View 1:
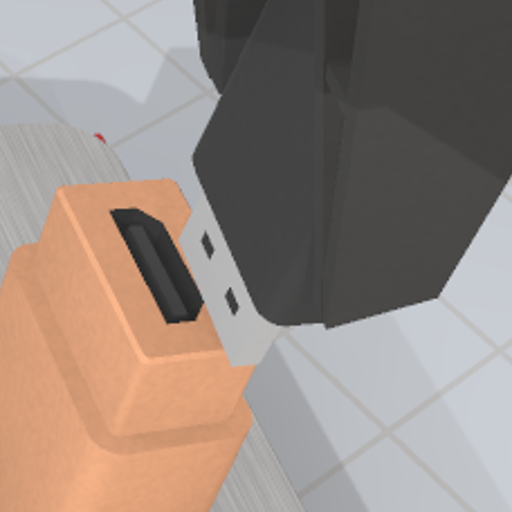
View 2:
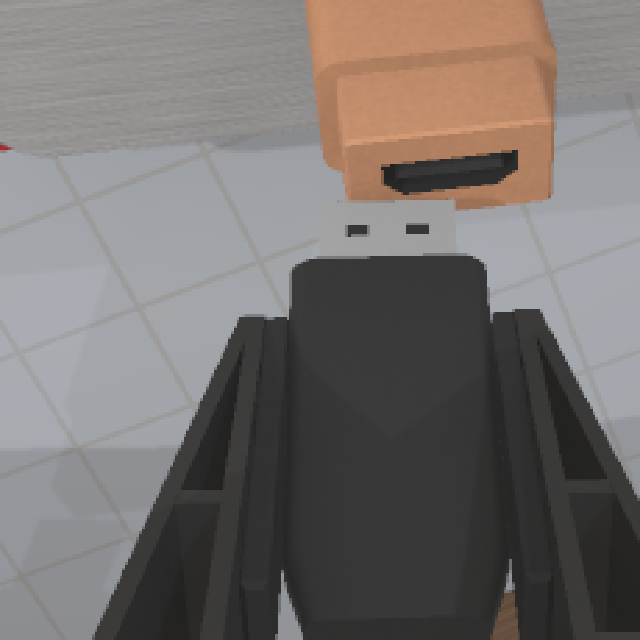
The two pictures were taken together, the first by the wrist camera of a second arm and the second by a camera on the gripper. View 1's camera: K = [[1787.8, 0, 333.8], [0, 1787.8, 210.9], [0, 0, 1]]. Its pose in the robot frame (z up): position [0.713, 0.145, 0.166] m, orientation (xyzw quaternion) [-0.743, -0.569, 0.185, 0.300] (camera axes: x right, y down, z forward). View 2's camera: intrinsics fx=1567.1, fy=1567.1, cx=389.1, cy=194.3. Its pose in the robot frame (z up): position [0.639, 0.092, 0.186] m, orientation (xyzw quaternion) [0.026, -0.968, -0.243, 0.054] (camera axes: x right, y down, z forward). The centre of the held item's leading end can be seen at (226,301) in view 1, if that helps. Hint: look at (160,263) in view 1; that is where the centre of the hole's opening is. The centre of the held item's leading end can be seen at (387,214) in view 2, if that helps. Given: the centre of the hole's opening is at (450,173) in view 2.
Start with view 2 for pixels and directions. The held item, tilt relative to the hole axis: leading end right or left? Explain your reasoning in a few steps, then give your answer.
Leading end at (387,214)
30 mm back along its center line: (393,453)
If it were straight, that would be at (423,452)
The difference has a component of 29.9 px left
At about 10.87 px/mm, that's 29.9 / 10.87 = 2.8 mm
Its rear end leans asin(2.8 / 30) = 5° that way, so its leading end points right
=> right
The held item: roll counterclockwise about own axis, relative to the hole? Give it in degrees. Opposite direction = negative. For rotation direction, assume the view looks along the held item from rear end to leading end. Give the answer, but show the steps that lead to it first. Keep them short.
Across its leading end, its midline runs from (320,215) to (453,212)
Matched to the hole, that would run from (320,217) to (453,211)
So it's rolled about 2° clockwise
=> -2
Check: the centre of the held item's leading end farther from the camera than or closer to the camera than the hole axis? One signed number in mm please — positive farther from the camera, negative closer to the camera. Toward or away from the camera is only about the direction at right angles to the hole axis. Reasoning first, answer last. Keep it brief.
View 2: leading end at (387,214), hole at (450,173)
View 1: leading end at (226,301), hole at (160,263)
Let g be the gap along the axis, d the offset away from view 2's camera, and s the offset to the right in view 2
s ≈ -7.2 mm
In view 2 it looks 2.9 mm out along the axis: 0.73 g + 0.69 d + 0.02 s = 2.9
In view 1 it looks 6.6 mm across the axis (right is positive): 0.73 d - 0.68 s = 6.6
Solving: g = 2.0 mm, d = 2.3 mm
=> +2.3
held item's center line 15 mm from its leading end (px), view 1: (287,190)
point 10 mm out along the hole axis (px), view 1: (193,183)
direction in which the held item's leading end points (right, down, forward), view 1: [-0.38, 0.64, 0.67]
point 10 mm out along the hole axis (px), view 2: (463,244)
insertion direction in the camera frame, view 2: [-0.11, -0.72, 0.68]
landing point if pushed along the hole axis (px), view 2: (385,200)
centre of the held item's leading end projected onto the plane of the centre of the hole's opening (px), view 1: (219,317)
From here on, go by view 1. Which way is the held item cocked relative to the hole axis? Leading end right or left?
left
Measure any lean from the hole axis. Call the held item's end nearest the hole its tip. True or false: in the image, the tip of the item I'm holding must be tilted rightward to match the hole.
True
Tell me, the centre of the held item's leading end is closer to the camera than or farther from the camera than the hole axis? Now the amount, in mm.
3.6 mm closer
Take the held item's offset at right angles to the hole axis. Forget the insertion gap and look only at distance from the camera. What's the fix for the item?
Move it away from the camera.
